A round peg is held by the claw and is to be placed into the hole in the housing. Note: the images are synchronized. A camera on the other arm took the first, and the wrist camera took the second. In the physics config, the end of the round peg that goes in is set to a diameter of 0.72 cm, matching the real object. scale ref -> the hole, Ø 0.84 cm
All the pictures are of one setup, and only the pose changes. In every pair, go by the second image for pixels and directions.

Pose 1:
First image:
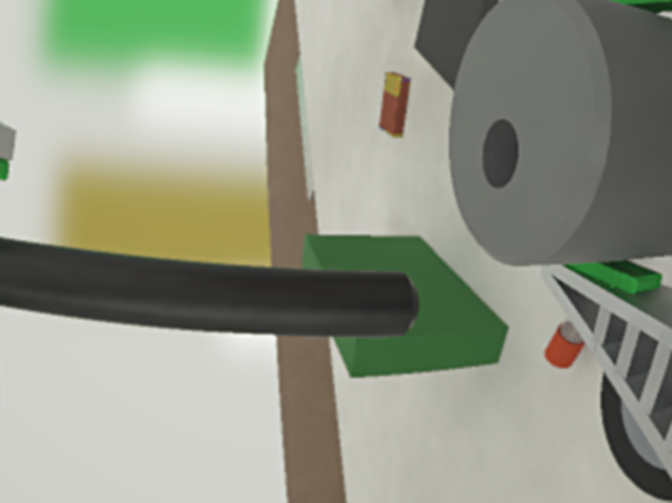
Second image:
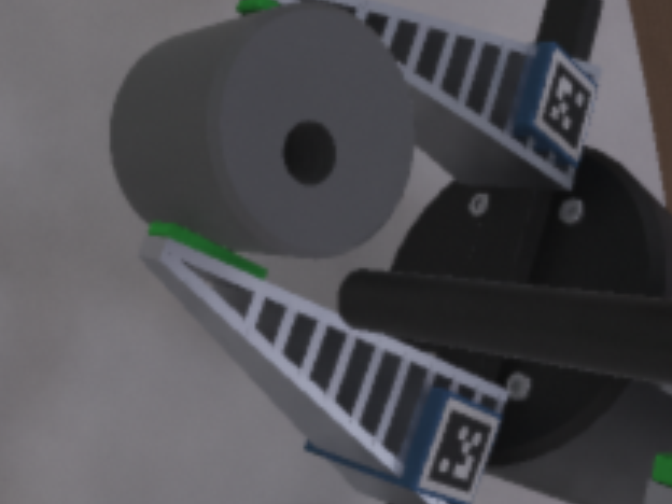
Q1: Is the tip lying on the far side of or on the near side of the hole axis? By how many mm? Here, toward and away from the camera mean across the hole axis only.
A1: 0.8 mm to the near side
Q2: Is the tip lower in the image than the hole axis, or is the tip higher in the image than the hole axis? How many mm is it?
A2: 17.4 mm lower

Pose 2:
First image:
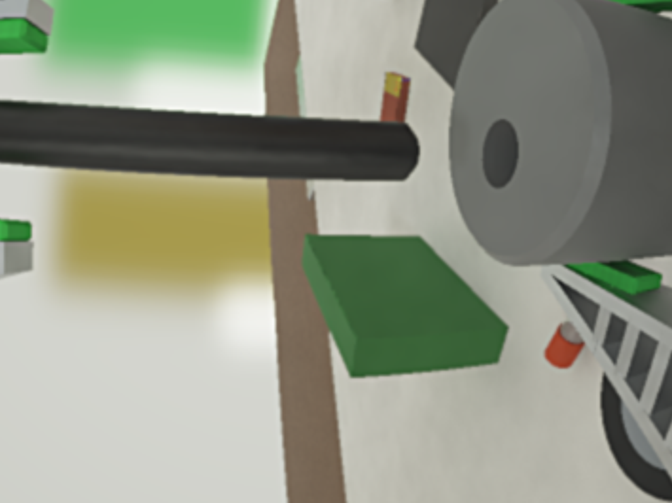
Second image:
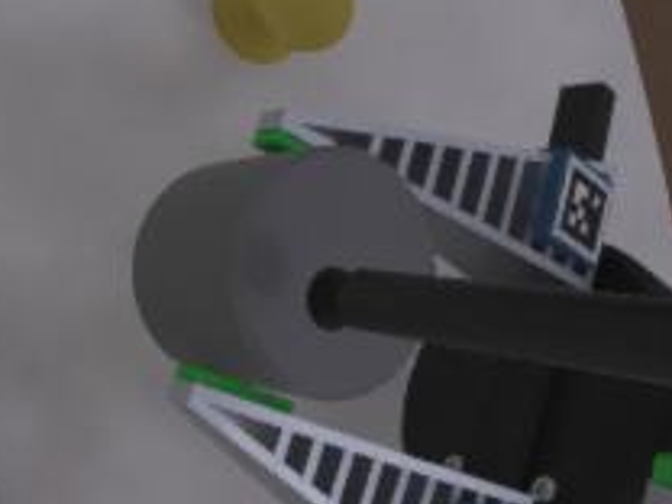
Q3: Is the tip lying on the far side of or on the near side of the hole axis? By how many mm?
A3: 4.2 mm to the near side
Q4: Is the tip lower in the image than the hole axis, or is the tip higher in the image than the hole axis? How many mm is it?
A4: 0.2 mm higher
